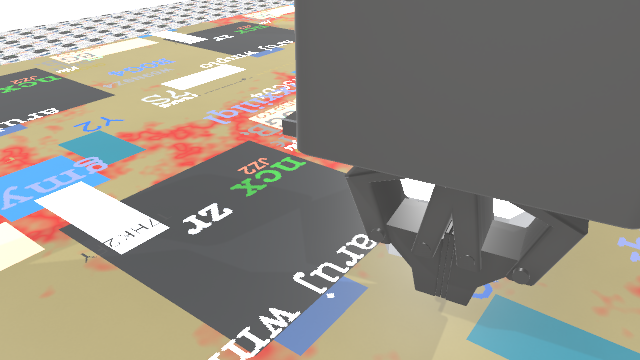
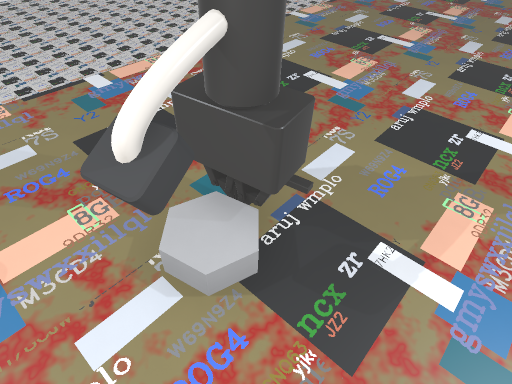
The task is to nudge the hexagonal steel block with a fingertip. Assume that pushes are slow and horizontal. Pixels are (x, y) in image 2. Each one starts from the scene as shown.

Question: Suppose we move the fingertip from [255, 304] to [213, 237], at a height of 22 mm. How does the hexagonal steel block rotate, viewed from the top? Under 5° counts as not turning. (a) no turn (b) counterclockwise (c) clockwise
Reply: a

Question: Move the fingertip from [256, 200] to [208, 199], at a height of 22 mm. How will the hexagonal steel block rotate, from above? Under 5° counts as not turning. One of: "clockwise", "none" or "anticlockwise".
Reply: anticlockwise

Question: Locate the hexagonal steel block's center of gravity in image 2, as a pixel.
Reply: [212, 239]

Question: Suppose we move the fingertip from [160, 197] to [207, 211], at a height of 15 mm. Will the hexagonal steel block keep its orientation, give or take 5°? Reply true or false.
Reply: false
